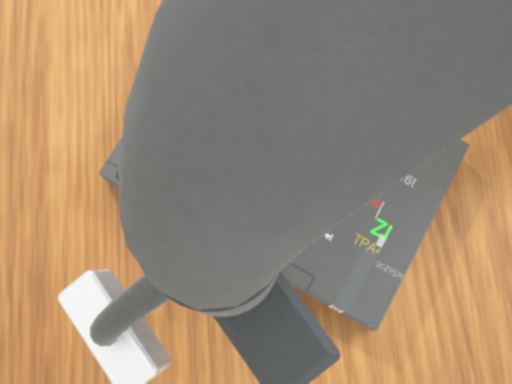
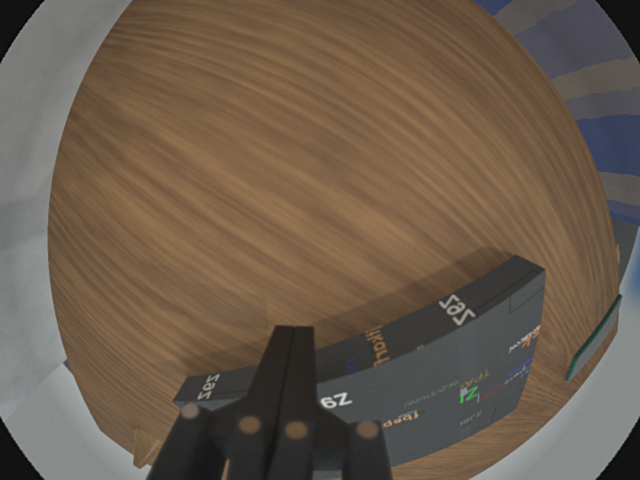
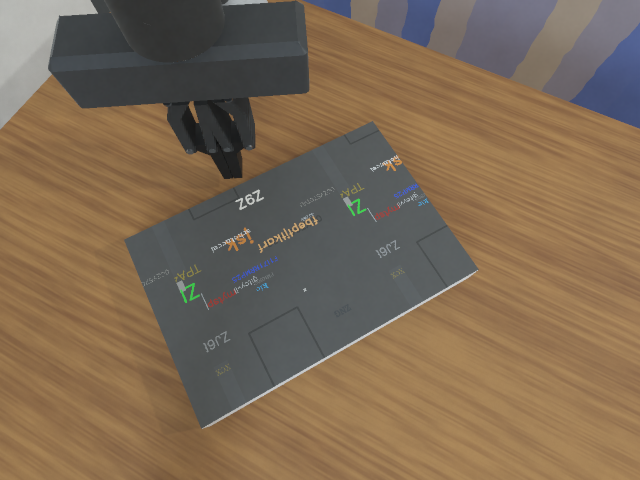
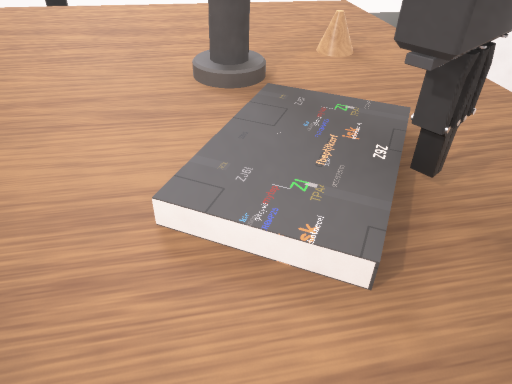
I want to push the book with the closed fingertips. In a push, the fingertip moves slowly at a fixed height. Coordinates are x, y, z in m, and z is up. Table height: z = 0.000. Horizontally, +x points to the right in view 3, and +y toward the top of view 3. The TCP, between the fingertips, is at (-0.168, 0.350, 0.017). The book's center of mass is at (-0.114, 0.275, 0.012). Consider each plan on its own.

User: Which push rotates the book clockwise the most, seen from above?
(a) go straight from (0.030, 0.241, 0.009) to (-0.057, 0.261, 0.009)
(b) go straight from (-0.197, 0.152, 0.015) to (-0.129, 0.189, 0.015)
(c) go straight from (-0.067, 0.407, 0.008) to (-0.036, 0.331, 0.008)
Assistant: (c)

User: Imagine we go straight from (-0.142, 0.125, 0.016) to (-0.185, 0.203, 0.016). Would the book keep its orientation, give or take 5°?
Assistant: No.

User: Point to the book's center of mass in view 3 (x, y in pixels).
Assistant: (299, 259)

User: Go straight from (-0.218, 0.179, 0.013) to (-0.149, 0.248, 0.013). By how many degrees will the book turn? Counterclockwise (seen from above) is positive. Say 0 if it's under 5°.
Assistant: 0

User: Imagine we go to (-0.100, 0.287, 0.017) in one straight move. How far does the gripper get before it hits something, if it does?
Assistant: About 0.009 m

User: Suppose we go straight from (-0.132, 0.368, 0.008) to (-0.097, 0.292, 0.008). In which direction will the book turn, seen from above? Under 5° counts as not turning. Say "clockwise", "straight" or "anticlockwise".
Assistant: clockwise

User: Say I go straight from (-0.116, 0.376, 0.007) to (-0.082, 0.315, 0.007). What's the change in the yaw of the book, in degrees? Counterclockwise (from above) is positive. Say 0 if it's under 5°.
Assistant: -22

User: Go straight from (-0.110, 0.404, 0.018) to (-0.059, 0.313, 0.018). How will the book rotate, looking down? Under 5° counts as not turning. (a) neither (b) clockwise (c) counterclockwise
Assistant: b

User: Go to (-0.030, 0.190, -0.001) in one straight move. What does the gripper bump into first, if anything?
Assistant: The book
